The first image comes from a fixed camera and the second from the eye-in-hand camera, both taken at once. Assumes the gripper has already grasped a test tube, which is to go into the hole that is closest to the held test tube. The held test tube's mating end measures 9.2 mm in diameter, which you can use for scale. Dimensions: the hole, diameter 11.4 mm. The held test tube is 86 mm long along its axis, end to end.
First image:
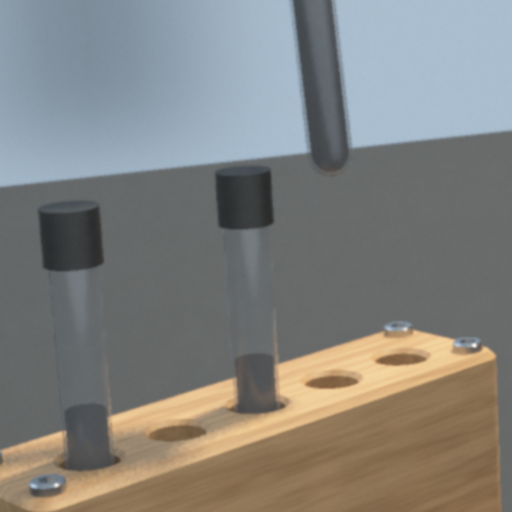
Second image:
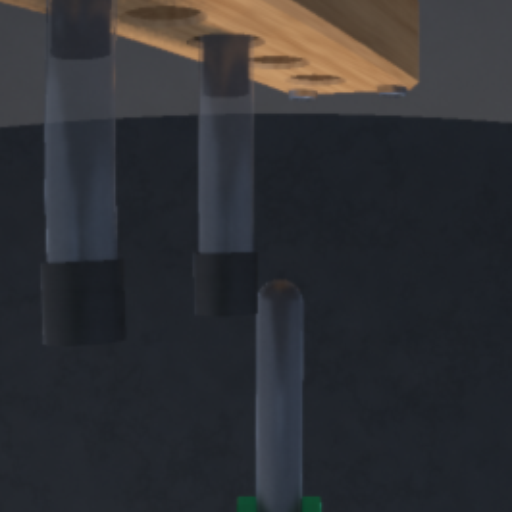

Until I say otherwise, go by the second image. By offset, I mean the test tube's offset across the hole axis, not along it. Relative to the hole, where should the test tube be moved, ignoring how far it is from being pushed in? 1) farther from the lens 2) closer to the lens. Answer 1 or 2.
2

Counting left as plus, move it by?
0.9 mm

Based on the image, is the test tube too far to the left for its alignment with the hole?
No

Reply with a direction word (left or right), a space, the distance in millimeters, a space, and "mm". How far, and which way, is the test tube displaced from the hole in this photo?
right 0.9 mm

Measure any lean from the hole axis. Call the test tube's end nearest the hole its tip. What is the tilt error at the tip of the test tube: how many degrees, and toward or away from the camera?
3.9° away from the camera
